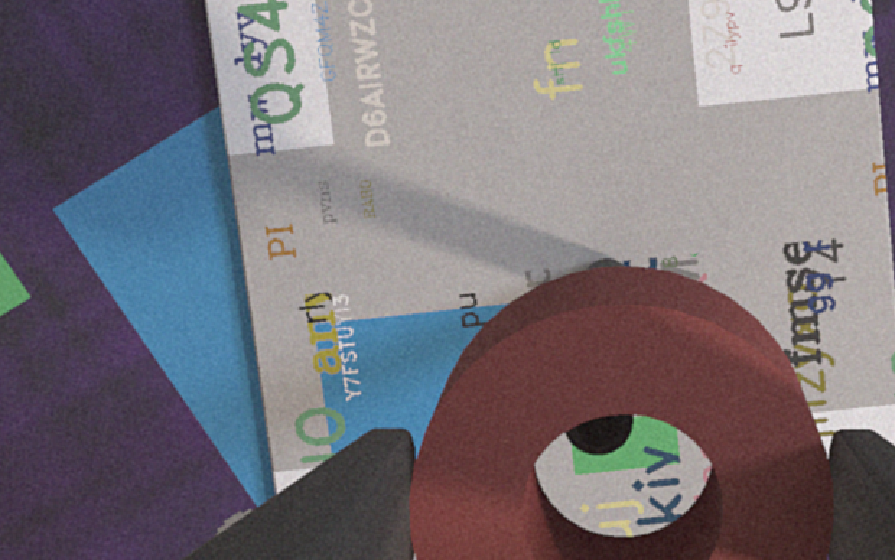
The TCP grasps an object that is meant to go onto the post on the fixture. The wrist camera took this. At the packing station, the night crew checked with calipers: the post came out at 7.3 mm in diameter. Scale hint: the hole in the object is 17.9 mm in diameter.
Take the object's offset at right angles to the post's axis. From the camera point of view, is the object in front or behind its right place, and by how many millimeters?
Behind, 1 mm

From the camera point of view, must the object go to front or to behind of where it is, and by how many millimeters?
To front, 1 mm

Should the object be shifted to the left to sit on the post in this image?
Yes
